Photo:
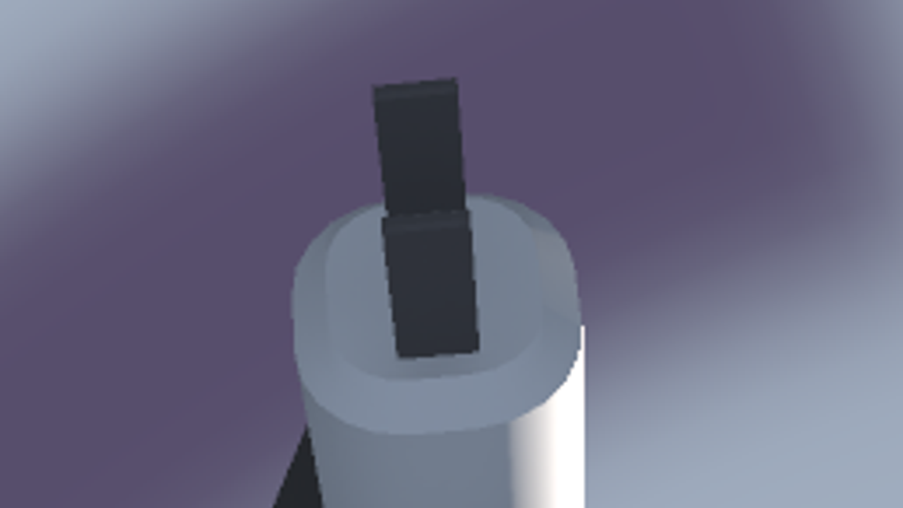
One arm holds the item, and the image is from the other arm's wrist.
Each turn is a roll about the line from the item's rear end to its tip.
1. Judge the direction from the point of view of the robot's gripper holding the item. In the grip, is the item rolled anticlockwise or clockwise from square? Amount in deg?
20° anticlockwise
